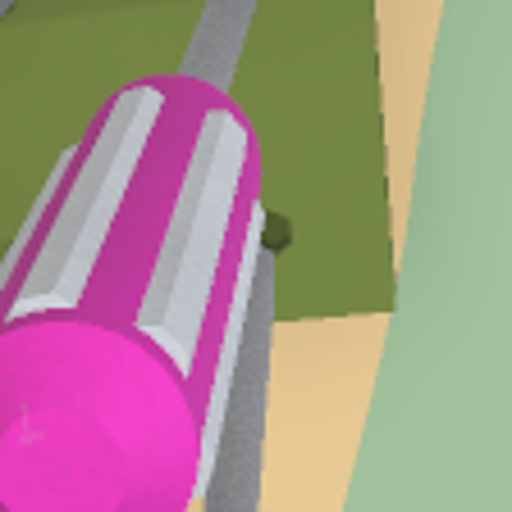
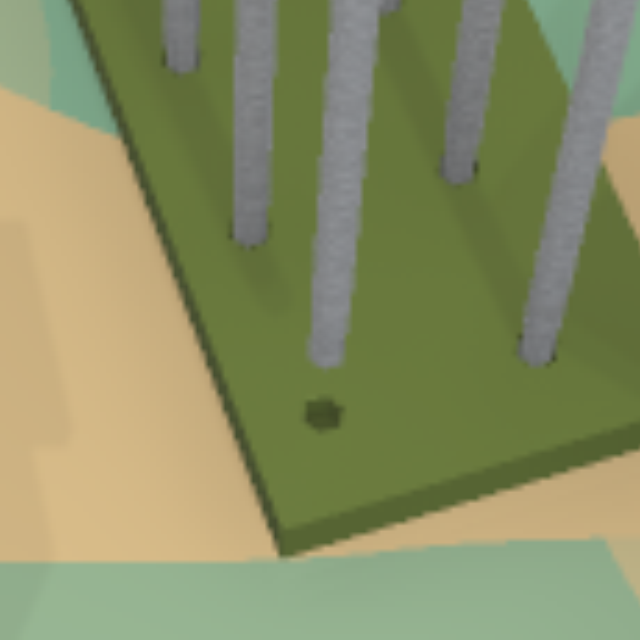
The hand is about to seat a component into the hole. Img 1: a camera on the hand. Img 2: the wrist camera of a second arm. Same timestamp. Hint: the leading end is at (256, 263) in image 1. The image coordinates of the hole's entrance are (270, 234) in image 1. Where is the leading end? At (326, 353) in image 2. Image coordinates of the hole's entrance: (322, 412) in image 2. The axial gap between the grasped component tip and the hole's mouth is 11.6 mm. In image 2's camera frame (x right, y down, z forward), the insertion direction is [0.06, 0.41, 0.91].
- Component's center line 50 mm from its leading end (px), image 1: (238, 438)
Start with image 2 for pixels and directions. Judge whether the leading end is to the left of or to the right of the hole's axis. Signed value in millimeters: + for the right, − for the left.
-0.1
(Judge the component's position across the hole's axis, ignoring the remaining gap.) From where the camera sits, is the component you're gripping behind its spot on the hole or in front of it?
Behind
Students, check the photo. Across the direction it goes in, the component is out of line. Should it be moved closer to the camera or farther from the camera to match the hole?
Closer
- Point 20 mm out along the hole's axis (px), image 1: (259, 289)
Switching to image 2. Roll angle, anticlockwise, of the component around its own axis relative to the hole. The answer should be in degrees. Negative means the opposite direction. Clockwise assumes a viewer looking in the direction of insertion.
-1.5
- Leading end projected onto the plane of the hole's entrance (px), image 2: (322, 406)
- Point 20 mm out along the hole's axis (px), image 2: (330, 319)
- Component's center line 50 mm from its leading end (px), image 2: (349, 85)
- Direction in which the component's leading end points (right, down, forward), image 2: [0.06, 0.39, 0.92]
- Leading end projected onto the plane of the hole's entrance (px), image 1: (262, 232)
